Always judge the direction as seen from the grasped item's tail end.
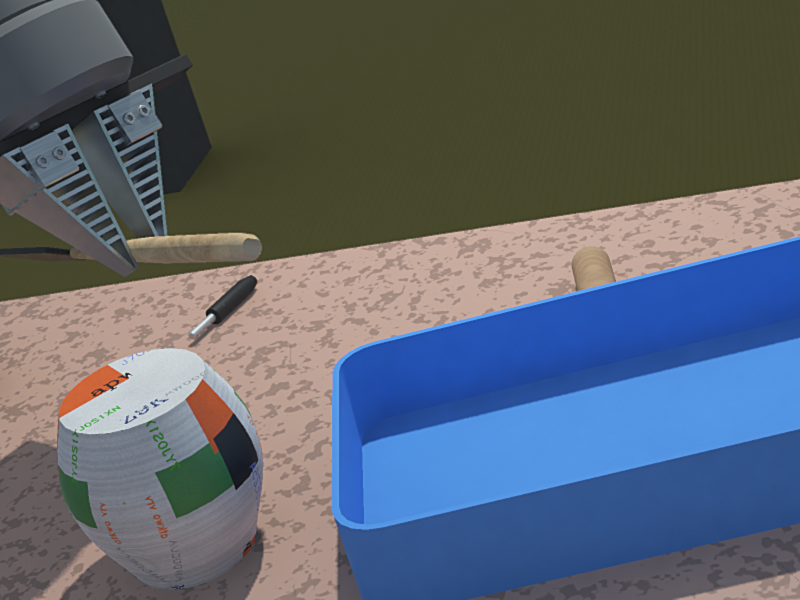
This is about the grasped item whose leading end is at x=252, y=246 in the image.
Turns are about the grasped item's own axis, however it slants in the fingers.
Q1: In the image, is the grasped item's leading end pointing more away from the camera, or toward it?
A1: Toward
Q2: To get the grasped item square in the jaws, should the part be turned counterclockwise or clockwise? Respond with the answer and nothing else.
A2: Clockwise
